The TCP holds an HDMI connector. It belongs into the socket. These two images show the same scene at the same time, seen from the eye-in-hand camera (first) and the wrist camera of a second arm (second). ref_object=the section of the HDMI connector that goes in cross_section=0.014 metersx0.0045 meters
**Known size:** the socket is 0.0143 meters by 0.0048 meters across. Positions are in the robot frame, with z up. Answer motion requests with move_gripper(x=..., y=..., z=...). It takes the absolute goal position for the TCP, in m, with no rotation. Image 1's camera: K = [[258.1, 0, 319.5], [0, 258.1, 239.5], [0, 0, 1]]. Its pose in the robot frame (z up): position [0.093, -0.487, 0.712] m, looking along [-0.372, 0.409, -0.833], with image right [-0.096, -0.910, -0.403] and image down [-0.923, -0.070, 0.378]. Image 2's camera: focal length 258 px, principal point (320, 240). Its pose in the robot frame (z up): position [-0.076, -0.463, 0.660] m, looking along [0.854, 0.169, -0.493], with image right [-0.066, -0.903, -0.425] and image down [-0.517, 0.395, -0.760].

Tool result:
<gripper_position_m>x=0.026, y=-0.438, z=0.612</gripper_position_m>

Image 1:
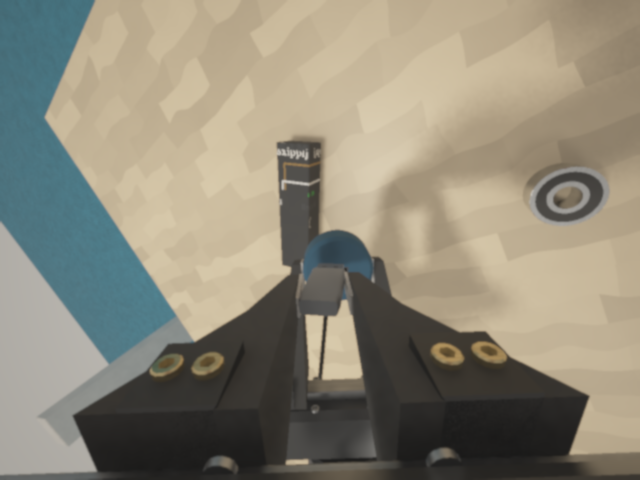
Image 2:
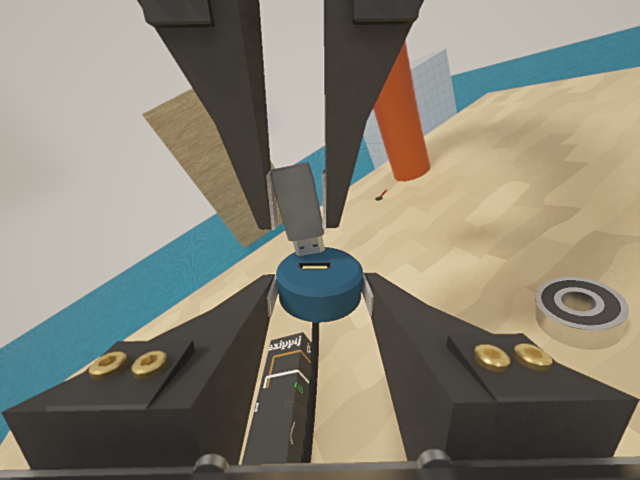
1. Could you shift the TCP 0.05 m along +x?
move_gripper(x=0.076, y=-0.438, z=0.612)
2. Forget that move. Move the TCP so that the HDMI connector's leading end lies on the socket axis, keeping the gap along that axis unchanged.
move_gripper(x=0.021, y=-0.440, z=0.612)
